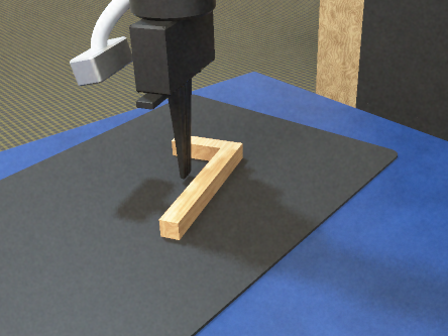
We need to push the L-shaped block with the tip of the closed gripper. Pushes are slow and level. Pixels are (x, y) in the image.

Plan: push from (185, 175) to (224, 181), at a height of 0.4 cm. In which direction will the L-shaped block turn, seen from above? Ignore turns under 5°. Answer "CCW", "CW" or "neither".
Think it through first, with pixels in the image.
In the image, it goes mostly right.
The center of mass is at (204, 174).
The push's line passes through the center of mass.
Pushing right, through the center of mass, slides it with almost no turn.
Answer: neither
